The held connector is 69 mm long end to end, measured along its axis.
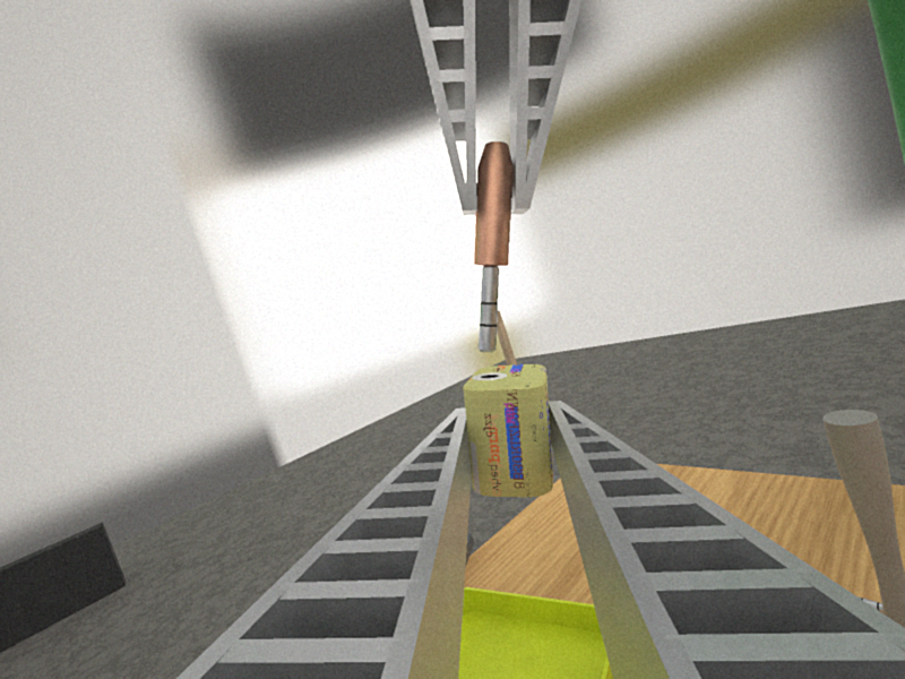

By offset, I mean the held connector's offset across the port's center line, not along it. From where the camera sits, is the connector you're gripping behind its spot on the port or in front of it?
In front
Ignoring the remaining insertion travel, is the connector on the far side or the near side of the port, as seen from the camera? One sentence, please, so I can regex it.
It is on the near side.
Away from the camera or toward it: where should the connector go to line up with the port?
Away from it
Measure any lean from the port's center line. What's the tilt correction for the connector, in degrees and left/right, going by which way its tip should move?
7° right
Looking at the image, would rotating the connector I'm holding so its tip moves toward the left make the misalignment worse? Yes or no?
Yes
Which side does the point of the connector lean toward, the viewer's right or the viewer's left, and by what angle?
The viewer's left, 7°
